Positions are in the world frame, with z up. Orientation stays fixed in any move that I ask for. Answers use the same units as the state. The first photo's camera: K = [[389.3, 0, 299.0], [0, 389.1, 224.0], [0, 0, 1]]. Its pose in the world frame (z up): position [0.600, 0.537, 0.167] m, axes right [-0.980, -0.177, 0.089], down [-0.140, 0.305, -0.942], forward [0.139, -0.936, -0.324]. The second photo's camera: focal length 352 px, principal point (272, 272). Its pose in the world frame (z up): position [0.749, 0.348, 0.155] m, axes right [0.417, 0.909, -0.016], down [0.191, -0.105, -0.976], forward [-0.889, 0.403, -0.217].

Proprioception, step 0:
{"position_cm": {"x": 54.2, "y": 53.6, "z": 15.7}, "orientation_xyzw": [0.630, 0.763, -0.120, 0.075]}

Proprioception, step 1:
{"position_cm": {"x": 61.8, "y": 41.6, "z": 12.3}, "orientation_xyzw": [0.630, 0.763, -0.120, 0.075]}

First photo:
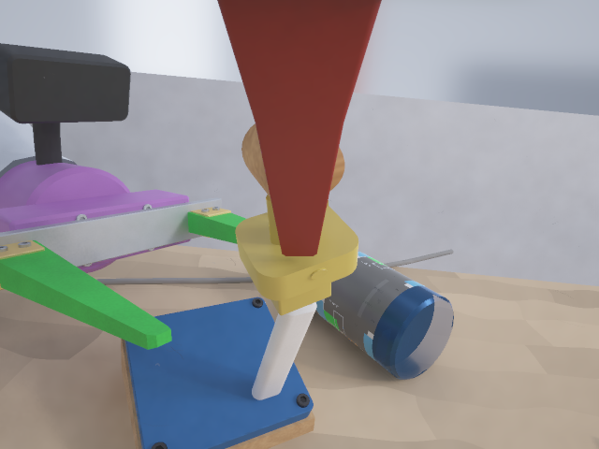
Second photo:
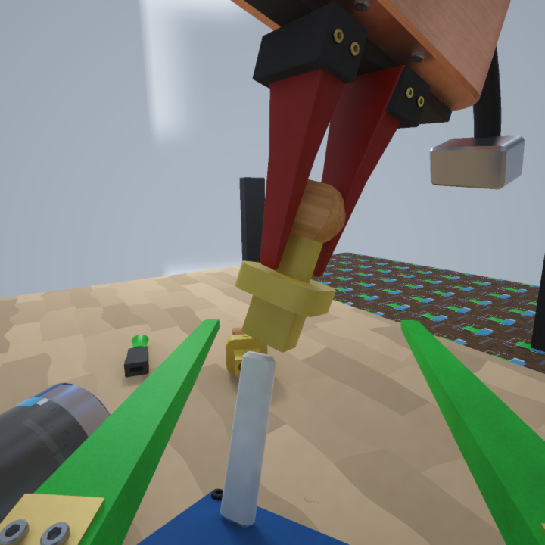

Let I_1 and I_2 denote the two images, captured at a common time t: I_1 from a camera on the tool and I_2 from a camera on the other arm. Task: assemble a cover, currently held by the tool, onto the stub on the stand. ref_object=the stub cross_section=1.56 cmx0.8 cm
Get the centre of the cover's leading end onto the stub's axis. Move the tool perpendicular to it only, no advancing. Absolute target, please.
{"x": 61.6, "y": 41.4, "z": 12.3}
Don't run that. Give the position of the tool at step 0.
{"x": 54.2, "y": 53.6, "z": 15.7}
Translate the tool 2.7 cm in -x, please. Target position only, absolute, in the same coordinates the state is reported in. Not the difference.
{"x": 59.1, "y": 41.6, "z": 12.3}
